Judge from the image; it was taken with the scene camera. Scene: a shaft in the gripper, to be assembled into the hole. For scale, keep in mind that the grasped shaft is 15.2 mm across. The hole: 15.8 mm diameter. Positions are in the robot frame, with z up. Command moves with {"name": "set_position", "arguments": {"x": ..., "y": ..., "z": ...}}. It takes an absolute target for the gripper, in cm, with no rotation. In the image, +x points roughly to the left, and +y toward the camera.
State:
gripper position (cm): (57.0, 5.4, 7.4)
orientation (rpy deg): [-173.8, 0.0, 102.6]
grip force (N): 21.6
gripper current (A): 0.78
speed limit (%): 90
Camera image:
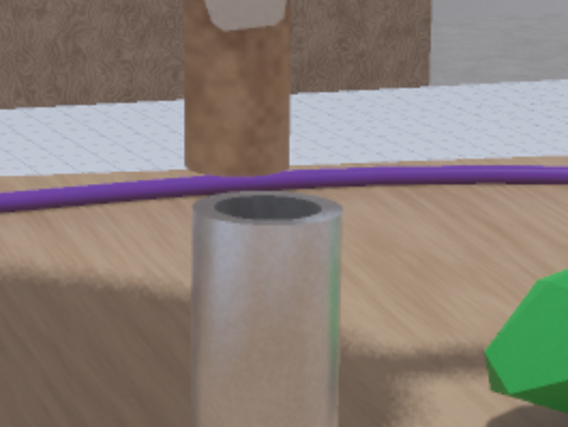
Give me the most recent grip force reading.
21.6 N

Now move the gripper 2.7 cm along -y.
{"name": "set_position", "arguments": {"x": 57.0, "y": 2.7, "z": 7.4}}
